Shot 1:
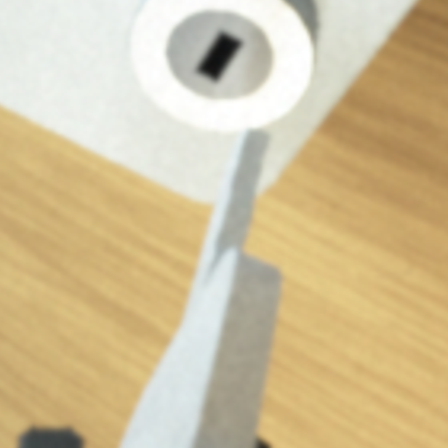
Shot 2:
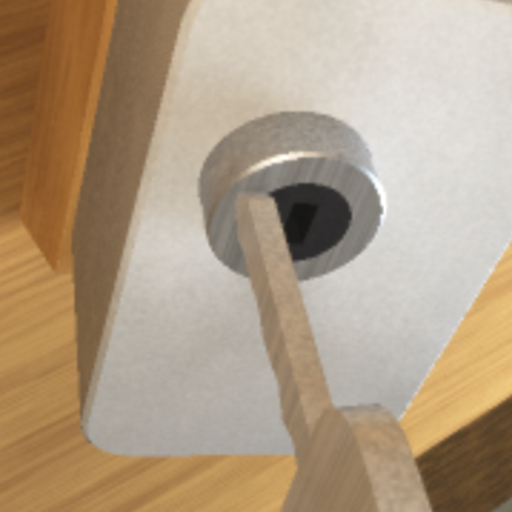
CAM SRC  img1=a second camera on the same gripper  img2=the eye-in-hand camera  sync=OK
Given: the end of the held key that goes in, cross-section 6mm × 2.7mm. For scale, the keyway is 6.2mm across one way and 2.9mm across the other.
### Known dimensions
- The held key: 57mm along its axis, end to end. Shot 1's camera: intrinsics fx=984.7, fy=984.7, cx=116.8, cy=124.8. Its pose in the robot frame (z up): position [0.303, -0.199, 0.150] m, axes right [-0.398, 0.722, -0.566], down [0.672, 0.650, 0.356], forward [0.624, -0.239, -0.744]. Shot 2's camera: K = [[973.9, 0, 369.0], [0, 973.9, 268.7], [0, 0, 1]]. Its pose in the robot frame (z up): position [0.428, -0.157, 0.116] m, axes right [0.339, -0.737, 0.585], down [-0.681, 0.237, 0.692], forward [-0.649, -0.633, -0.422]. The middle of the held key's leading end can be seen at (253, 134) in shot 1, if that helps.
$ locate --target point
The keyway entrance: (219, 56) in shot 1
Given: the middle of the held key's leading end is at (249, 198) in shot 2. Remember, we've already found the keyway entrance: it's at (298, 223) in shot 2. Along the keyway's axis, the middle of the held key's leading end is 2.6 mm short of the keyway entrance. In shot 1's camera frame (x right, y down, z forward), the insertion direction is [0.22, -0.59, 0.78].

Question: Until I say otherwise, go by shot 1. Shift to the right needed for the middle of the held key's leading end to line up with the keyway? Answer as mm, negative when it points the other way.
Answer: -5.4
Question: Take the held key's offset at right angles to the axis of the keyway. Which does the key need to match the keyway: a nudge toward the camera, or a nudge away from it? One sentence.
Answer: It needs a nudge toward the camera.
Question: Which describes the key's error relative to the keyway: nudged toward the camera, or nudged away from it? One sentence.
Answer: It's nudged away from the camera.
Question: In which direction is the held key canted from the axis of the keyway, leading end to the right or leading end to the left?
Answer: right
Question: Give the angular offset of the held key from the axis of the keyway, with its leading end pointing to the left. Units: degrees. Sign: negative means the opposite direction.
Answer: -2
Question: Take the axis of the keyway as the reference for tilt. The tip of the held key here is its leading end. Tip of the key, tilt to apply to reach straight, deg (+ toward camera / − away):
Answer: 3°
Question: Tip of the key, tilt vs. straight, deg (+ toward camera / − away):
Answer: -3°
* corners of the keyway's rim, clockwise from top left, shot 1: (220, 29), (245, 41), (217, 83), (193, 71)
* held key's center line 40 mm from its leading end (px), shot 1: (180, 421)
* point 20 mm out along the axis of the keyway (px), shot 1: (188, 174)
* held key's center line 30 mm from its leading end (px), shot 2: (318, 457)
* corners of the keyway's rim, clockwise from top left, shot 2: (293, 201), (319, 204), (302, 244), (277, 242)
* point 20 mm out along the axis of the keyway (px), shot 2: (336, 368)
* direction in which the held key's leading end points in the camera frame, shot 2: [-0.26, -0.76, 0.59]
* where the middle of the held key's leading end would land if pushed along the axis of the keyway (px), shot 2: (245, 181)
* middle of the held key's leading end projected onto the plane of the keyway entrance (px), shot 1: (255, 120)
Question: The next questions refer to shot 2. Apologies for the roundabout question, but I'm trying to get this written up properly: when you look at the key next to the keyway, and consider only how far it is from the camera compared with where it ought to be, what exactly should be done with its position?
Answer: Move it farther from the camera
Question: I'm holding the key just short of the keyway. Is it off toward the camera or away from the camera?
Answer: It's off toward the camera.
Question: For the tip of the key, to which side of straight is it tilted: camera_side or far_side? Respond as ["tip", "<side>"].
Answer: ["tip", "camera_side"]
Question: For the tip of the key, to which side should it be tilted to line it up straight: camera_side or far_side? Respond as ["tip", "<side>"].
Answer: ["tip", "far_side"]
